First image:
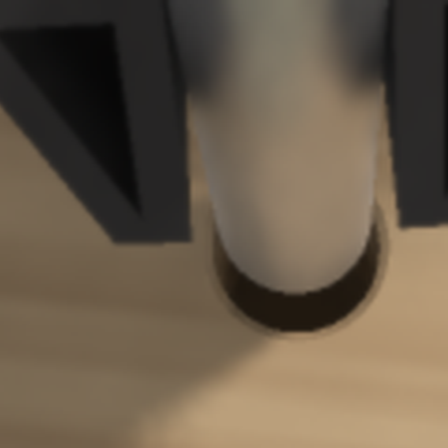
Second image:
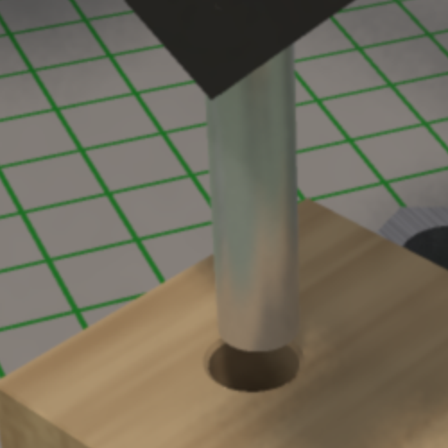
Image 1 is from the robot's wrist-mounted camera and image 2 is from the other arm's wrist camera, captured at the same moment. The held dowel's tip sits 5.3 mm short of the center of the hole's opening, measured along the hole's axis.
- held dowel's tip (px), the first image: (294, 215)
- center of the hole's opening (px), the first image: (296, 246)
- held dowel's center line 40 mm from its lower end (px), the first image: (281, 38)
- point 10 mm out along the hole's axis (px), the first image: (293, 214)
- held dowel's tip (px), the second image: (259, 326)
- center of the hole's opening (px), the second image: (253, 360)
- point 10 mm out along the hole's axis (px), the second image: (251, 290)
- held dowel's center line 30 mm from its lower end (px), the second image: (250, 94)
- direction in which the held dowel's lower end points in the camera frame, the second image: [-0.05, 0.77, 0.63]
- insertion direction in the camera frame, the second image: [-0.05, 0.77, 0.63]
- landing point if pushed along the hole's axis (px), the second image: (260, 363)
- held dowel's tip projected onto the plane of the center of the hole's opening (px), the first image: (295, 231)

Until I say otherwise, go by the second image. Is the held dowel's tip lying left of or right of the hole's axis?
right

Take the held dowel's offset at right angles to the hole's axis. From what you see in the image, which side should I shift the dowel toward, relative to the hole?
The left

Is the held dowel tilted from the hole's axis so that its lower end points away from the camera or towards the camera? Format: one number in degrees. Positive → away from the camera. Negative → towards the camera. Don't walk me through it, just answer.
0

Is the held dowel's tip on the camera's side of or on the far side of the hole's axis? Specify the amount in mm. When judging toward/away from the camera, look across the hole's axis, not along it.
camera's side, 1 mm
